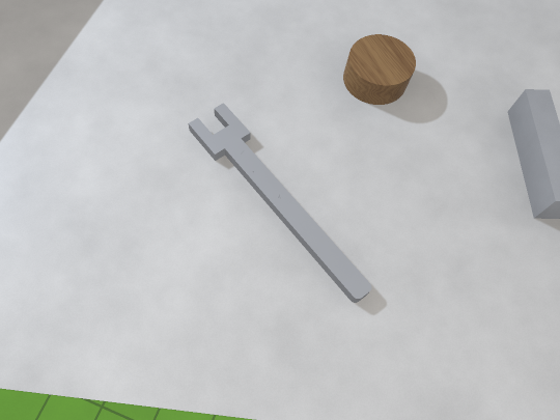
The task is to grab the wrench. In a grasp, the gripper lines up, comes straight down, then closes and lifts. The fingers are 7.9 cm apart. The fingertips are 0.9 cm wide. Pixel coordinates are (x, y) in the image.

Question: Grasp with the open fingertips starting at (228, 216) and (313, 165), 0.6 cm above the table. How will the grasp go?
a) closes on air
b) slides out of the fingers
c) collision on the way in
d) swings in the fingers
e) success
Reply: e
